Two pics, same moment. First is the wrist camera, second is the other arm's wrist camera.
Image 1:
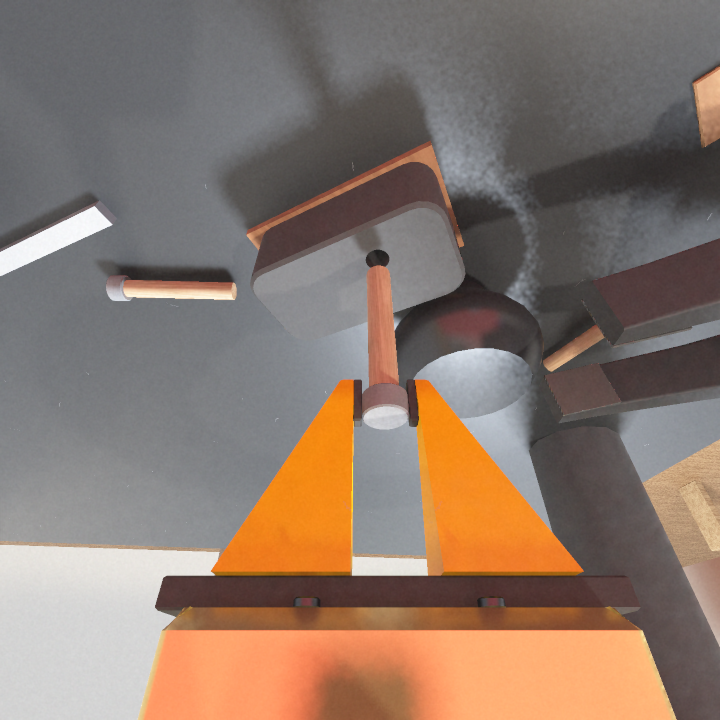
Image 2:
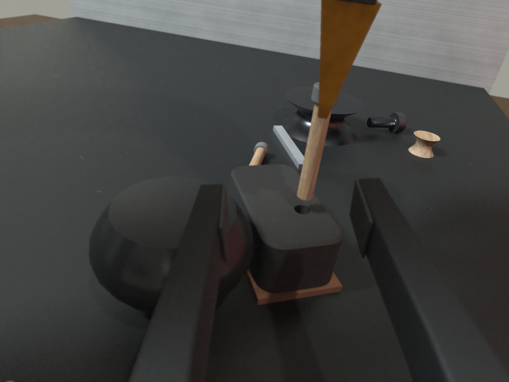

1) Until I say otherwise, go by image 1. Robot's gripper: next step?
It's lined up and straight, so guide it straight in.
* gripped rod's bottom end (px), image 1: (378, 275)
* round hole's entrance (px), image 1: (377, 259)
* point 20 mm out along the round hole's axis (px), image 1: (379, 292)
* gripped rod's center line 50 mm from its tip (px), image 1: (383, 378)
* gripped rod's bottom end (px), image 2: (304, 195)
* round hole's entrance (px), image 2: (302, 209)
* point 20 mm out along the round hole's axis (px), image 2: (308, 180)
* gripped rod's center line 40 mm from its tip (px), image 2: (318, 131)
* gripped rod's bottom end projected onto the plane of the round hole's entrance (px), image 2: (301, 209)
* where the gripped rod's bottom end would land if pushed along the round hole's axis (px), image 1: (377, 260)
